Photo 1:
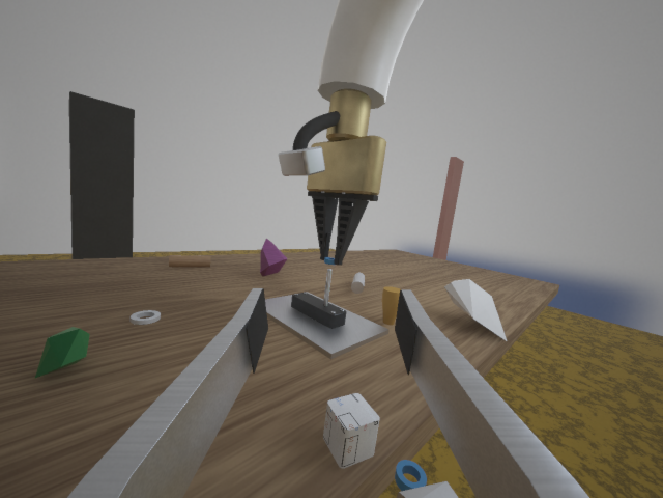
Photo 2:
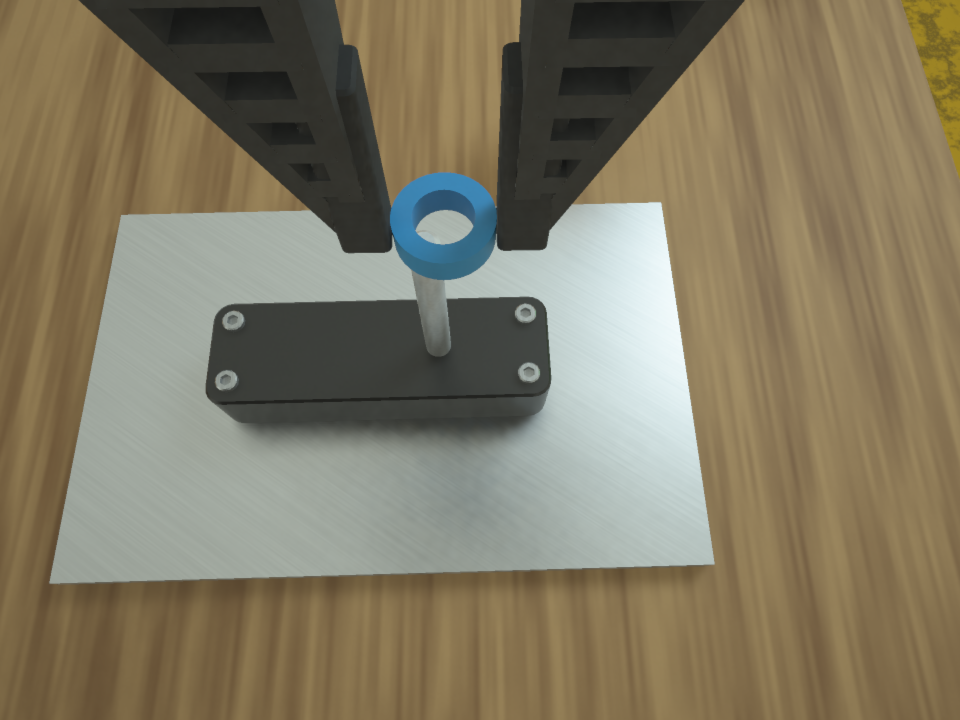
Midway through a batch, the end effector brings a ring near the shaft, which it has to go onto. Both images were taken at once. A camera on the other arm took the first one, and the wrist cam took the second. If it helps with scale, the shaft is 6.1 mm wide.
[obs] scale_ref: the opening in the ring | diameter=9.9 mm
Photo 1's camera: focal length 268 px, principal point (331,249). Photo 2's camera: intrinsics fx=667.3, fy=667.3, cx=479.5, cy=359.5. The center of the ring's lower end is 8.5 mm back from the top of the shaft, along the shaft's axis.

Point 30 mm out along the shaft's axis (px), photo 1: (332,245)
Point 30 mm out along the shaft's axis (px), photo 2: (405,124)
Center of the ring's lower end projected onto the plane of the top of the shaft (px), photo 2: (447,262)
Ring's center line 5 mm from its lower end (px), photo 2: (443,218)
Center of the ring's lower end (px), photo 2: (445,236)
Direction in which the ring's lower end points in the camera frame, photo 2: [0.00, 0.37, 0.93]
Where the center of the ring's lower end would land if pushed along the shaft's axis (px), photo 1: (329,270)
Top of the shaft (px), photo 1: (329,269)
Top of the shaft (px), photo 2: (423,241)
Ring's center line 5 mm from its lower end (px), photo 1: (331,259)

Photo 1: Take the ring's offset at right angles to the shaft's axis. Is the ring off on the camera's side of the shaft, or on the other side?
the camera's side
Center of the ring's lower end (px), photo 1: (330,263)
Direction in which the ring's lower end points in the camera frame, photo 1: [-0.12, 0.98, 0.14]
